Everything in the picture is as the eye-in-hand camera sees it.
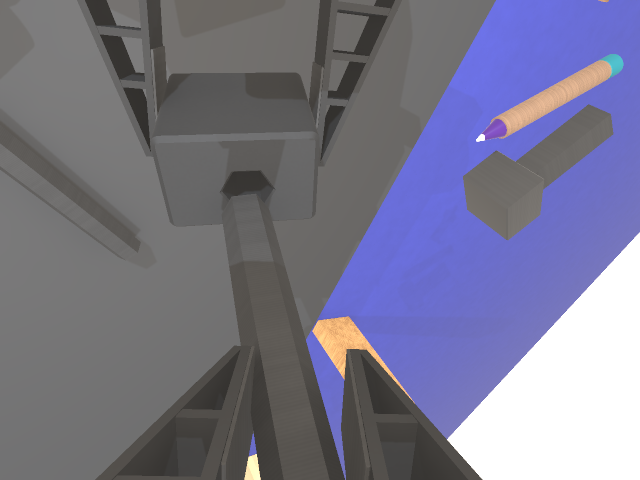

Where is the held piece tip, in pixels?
[245, 211]
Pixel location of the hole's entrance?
[248, 191]
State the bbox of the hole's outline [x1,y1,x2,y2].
[223, 172, 272, 209]
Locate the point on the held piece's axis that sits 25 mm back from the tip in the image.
[259, 276]
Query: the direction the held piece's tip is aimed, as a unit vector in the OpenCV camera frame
[-0.26, -0.67, 0.70]
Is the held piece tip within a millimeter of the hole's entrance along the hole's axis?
Yes
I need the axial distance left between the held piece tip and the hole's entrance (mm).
0.9
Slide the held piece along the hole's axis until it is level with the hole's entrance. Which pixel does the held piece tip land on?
[245, 209]
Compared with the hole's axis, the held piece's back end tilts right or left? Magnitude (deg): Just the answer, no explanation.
6° right
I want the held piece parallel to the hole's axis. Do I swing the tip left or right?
Right
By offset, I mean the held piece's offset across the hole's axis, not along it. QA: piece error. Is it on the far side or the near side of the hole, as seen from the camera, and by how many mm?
Far side, 6.3 mm
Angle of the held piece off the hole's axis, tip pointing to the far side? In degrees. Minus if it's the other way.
0
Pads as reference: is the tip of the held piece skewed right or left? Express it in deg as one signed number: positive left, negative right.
15
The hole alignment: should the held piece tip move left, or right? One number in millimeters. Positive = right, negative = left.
0.9
